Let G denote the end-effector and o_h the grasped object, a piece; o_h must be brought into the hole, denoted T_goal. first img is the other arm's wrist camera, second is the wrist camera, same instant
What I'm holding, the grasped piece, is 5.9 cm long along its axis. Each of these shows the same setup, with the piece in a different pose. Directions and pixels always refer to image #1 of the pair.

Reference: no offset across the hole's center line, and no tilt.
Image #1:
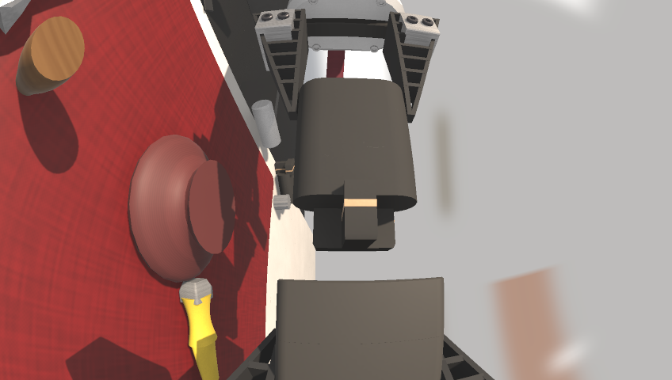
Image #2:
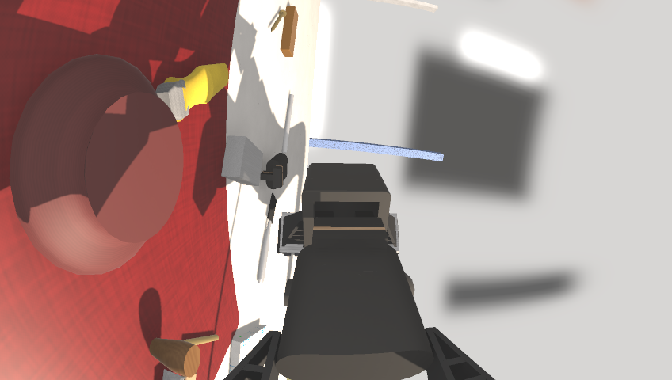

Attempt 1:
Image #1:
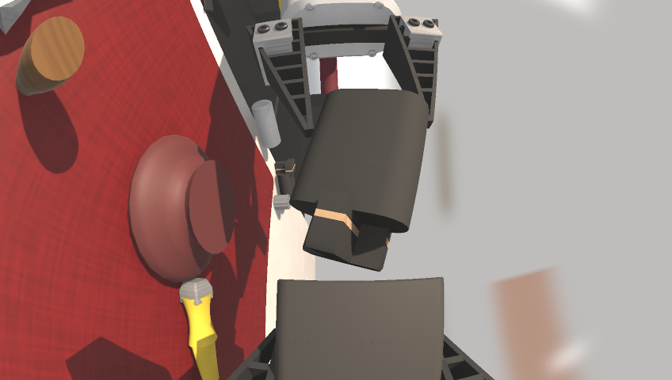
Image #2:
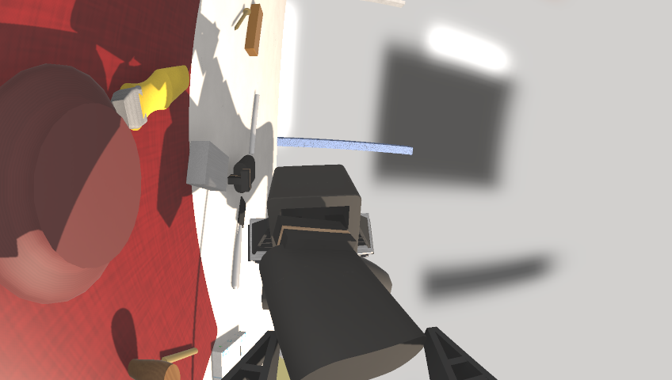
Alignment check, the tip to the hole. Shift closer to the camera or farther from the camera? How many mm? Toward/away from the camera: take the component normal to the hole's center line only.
closer, 1 mm
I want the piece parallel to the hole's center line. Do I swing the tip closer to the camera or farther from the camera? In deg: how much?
0°
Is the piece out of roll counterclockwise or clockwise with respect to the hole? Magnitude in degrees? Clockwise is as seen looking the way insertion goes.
clockwise, 18°
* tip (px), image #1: (334, 257)
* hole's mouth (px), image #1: (356, 280)

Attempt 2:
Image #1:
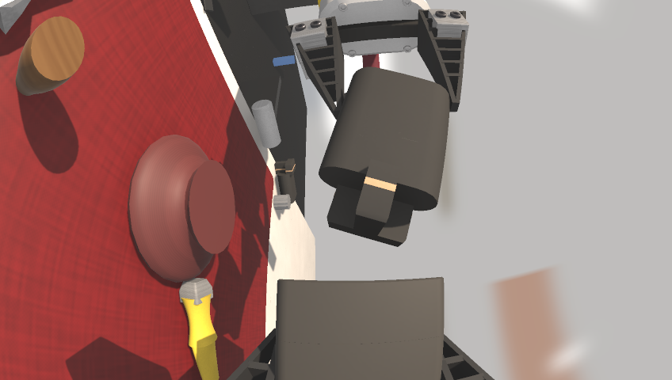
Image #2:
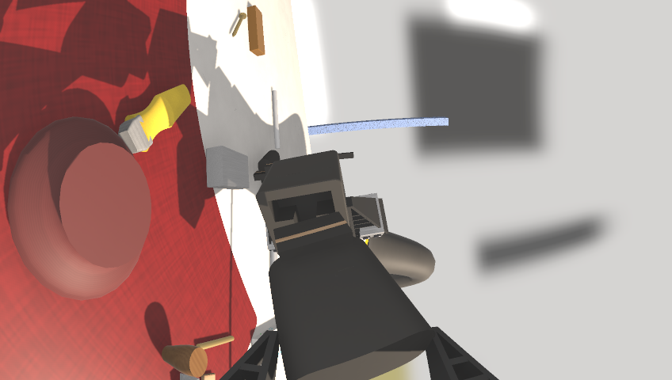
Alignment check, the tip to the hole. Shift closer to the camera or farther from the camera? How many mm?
farther, 1 mm
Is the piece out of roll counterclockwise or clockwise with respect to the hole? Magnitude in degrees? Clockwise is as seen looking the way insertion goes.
clockwise, 3°
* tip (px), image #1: (366, 229)
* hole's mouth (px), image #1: (356, 280)

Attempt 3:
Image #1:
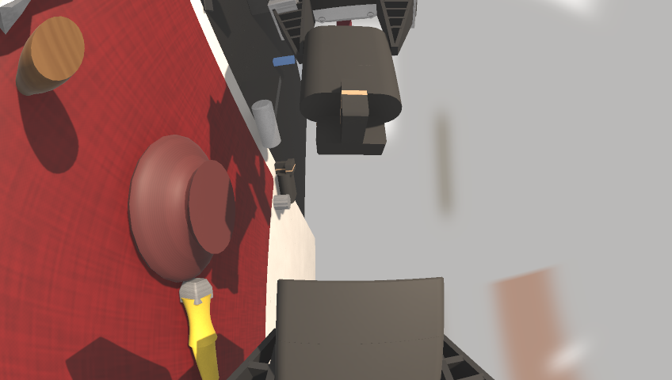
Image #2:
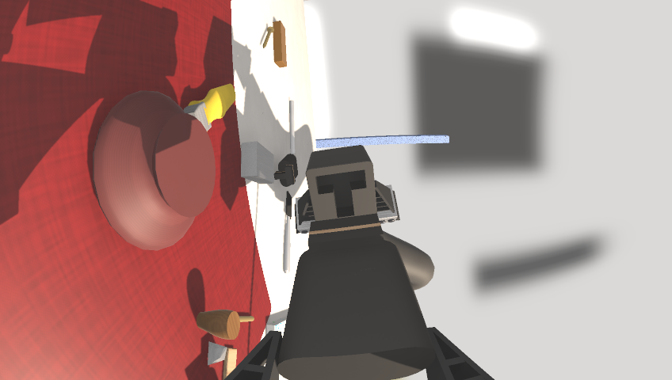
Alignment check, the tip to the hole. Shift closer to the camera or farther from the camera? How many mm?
0 mm
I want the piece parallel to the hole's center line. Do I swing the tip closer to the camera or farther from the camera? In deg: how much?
0°
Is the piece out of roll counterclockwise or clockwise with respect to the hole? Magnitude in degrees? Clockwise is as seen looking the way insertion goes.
0°
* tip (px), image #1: (352, 137)
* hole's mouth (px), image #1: (356, 280)
